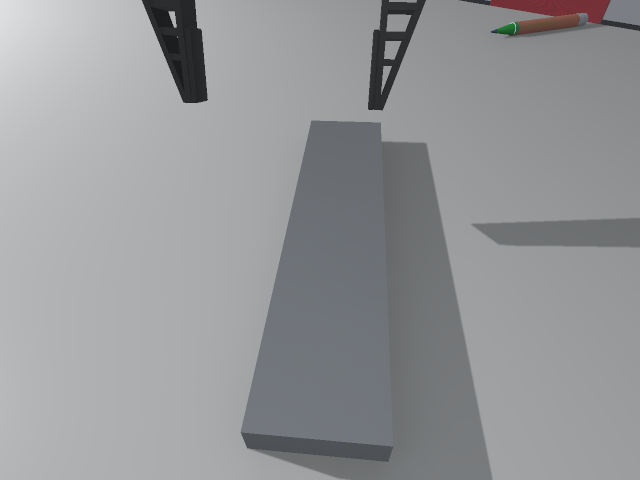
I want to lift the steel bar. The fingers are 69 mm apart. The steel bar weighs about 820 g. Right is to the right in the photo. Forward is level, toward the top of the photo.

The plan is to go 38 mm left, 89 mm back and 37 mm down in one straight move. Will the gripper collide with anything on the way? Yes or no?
No
